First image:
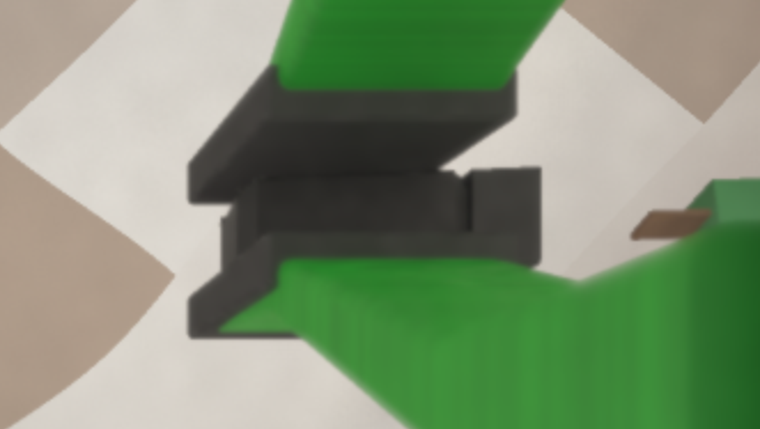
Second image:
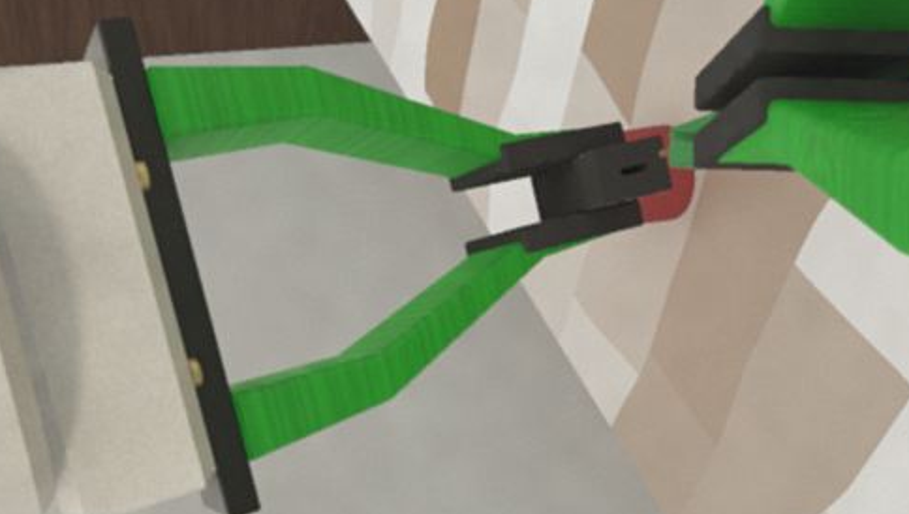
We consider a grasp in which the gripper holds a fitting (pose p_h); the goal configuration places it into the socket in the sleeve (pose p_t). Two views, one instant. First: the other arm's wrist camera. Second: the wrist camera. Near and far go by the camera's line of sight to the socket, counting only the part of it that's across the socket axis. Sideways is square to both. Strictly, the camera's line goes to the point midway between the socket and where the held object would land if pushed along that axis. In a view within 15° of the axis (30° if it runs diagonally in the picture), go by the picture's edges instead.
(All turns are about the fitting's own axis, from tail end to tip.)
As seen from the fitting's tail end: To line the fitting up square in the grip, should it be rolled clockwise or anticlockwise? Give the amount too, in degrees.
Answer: 0.0°
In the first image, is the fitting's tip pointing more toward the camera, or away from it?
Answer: toward
